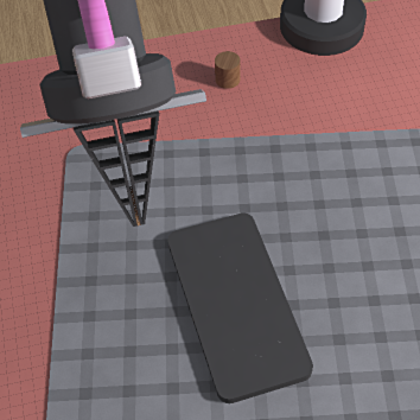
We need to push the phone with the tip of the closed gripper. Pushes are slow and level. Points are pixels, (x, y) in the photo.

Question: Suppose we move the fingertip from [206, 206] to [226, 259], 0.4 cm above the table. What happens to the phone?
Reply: It slides along with almost no turn.
